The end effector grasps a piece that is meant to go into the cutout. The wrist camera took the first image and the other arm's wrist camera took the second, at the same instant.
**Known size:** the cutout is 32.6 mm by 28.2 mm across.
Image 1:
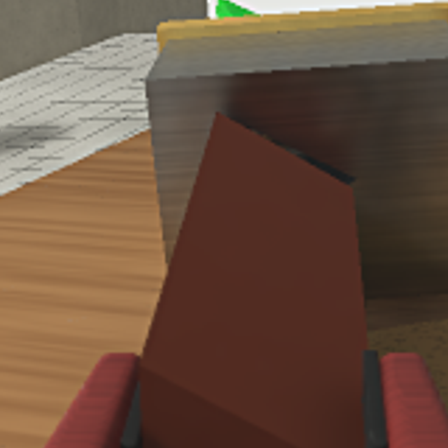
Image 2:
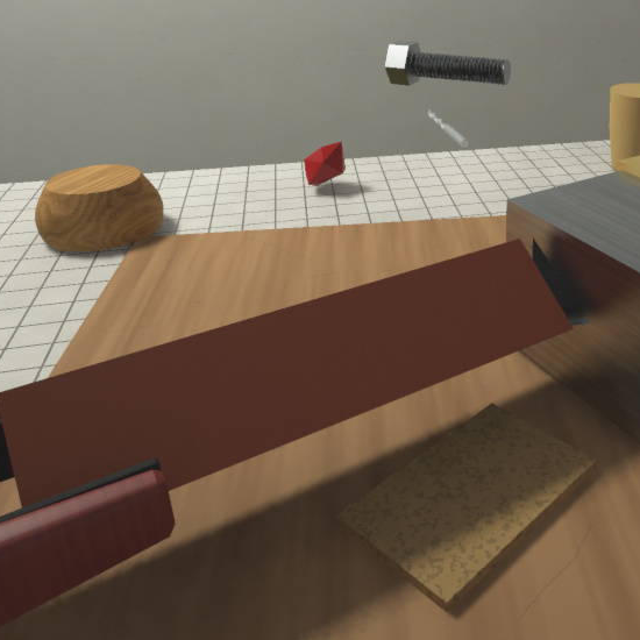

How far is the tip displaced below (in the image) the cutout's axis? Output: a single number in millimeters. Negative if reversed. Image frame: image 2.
-1.2
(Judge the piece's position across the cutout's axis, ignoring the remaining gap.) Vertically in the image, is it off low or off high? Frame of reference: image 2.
High
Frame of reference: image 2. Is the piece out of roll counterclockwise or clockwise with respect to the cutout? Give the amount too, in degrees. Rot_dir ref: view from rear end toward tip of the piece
clockwise, 4°
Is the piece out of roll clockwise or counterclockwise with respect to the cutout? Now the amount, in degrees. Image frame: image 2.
clockwise, 4°
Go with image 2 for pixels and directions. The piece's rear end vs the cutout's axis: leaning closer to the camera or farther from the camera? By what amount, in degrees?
0°
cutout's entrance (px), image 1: (268, 185)
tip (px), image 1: (263, 187)
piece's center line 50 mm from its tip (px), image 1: (253, 266)
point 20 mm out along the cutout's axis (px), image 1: (265, 212)
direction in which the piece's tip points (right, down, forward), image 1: [0.00, -0.37, 0.93]
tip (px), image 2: (534, 297)
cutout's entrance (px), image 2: (550, 296)
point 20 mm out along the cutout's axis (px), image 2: (496, 316)
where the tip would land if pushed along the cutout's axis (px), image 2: (548, 292)
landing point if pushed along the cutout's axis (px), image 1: (264, 181)
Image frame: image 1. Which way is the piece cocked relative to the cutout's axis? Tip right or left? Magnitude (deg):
0°
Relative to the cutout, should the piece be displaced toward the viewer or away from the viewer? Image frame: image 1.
Away from the viewer
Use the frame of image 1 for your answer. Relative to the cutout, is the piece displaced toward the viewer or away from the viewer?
Toward the viewer
